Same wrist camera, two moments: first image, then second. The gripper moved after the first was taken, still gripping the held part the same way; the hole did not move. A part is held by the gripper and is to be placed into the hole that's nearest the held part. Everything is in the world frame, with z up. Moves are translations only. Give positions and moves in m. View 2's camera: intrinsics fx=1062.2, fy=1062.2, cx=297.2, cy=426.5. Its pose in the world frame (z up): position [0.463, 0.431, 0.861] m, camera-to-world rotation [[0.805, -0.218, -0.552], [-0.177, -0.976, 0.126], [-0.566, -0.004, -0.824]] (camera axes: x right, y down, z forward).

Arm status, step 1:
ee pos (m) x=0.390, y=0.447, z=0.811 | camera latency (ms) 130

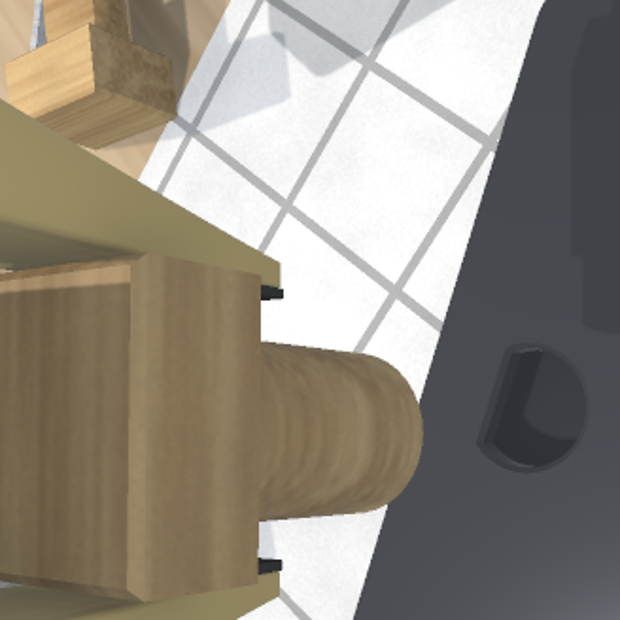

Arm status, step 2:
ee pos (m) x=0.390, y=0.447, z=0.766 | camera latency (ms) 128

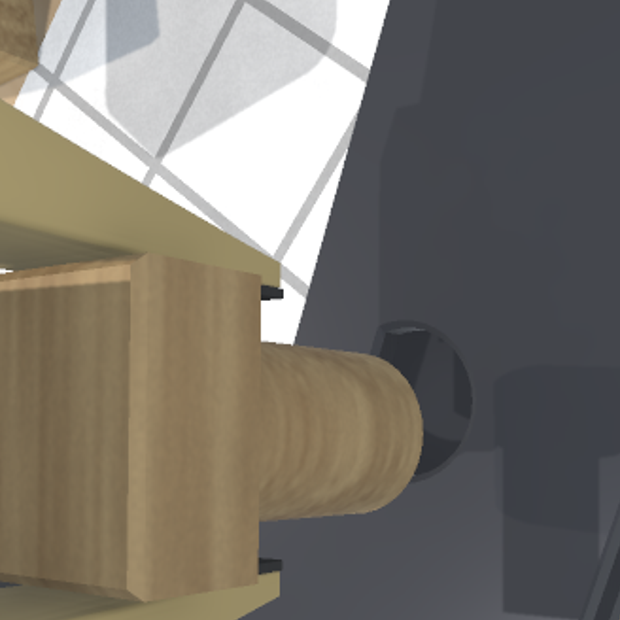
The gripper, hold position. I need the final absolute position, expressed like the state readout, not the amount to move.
x=0.390, y=0.447, z=0.766

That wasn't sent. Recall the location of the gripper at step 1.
x=0.390, y=0.447, z=0.811
